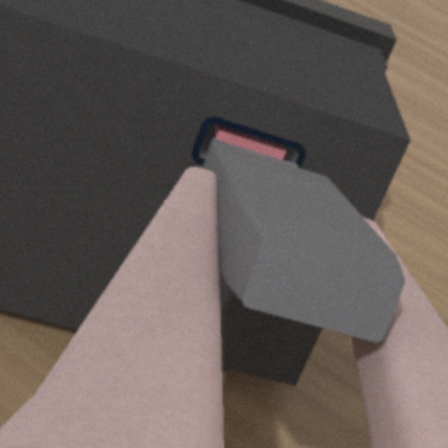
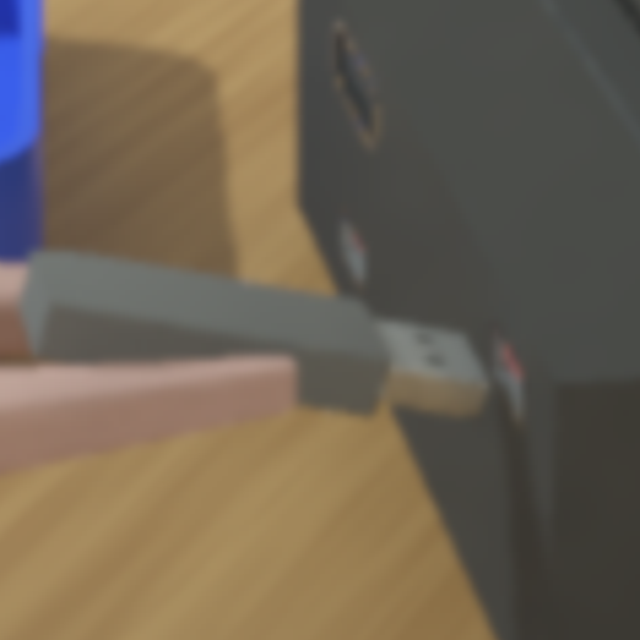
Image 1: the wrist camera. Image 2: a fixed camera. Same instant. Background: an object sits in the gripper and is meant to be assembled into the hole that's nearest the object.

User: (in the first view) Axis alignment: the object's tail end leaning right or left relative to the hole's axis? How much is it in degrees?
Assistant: right, 6.5 degrees
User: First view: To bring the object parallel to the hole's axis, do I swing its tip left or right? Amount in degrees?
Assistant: right, 6.5 degrees
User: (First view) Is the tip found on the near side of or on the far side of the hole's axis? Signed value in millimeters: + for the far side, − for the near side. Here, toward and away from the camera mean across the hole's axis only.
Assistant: 0.0
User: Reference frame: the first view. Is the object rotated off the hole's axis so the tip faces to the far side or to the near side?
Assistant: far side
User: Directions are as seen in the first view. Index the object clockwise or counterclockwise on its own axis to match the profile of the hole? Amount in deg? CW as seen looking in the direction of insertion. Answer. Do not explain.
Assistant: 0.0 degrees
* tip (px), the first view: [249, 167]
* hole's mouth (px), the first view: [248, 153]
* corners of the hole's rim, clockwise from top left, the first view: [210, 122], [300, 150], [286, 183], [197, 156]
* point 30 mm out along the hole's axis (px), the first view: [257, 269]
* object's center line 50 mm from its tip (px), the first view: [323, 288]
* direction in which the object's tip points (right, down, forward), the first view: [-0.16, -0.31, 0.94]
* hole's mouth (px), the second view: [507, 373]
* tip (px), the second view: [471, 376]
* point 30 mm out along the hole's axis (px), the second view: [241, 391]
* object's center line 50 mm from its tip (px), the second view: [39, 304]
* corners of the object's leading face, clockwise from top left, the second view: [464, 334], [490, 383], [479, 419], [453, 369]
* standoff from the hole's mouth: 4.1 mm
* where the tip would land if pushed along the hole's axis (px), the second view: [507, 373]
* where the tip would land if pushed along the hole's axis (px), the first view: [248, 153]
